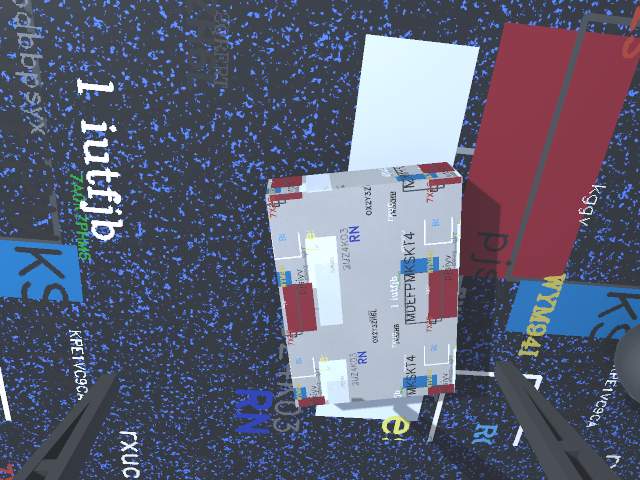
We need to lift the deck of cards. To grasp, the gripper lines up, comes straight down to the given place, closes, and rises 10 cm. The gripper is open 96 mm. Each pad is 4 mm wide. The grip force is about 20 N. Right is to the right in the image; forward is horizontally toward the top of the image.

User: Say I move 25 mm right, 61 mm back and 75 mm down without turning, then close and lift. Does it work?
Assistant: Yes

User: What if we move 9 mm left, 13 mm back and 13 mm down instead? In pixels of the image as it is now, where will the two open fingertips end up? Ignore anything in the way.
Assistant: (110, 386) and (441, 375)

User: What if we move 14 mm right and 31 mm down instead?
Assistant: (199, 312) and (503, 303)

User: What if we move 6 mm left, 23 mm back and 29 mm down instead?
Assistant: (143, 376) and (434, 366)

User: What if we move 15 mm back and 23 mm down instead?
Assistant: (152, 367) and (460, 357)

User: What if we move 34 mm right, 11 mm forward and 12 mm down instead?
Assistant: (254, 313) and (606, 303)
